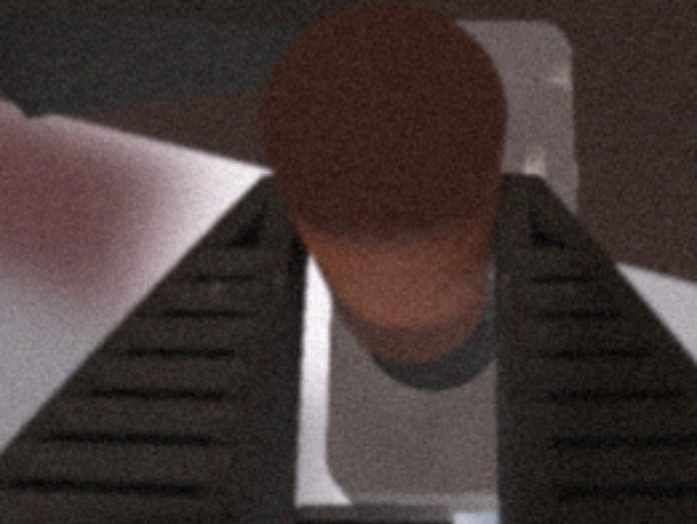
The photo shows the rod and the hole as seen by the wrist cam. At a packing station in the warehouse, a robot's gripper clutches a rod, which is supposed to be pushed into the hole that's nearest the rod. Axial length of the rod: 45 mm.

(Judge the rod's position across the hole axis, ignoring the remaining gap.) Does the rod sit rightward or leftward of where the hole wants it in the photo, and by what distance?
Leftward, 1.8 mm
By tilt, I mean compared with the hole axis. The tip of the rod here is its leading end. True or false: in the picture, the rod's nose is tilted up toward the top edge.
True
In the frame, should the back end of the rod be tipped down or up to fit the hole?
up
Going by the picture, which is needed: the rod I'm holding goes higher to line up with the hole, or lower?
higher
